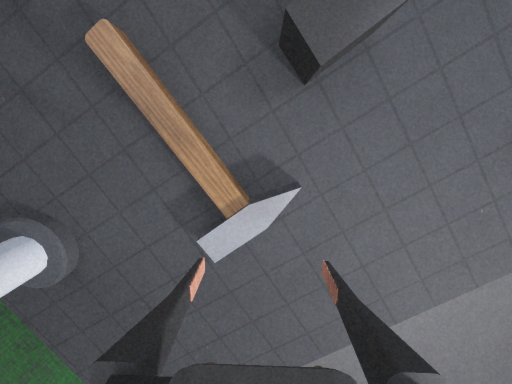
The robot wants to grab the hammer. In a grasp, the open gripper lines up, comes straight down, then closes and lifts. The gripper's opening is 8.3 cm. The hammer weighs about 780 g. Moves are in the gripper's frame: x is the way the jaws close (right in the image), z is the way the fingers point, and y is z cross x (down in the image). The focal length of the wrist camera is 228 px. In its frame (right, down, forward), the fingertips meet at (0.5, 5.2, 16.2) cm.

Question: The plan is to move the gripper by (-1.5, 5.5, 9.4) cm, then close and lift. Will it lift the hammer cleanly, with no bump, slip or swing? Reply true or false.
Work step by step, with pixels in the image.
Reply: Open fingertips: (214, 261) and (285, 262)
Their height above the table: 0.8 cm
Way in: clear.
Between the pads: nothing. They close 0.6 cm to the side of it.
Answer: false

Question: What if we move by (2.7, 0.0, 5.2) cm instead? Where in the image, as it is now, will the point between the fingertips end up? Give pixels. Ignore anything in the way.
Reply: (292, 234)

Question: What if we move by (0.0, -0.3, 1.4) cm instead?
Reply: (263, 252)

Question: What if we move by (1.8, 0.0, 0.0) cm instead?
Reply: (289, 265)

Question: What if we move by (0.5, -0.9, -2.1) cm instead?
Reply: (271, 270)

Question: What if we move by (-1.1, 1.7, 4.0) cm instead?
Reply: (250, 257)

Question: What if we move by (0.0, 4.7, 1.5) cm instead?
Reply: (262, 305)

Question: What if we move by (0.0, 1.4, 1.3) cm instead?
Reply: (262, 271)
